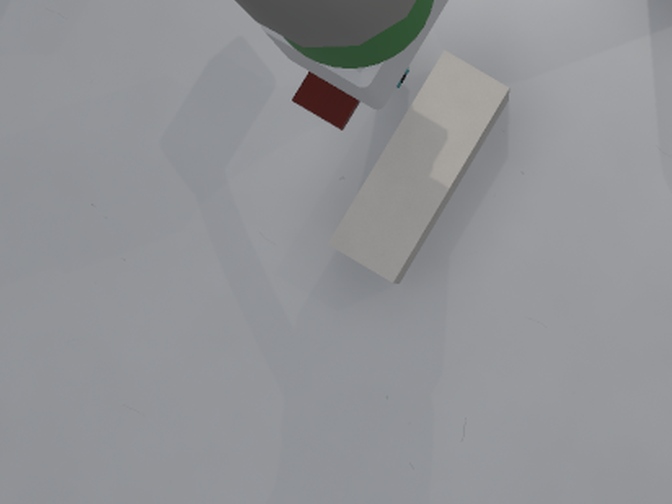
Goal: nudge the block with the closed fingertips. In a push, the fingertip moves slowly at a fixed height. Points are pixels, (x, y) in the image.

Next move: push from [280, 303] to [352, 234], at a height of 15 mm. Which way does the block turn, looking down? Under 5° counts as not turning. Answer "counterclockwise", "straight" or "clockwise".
straight
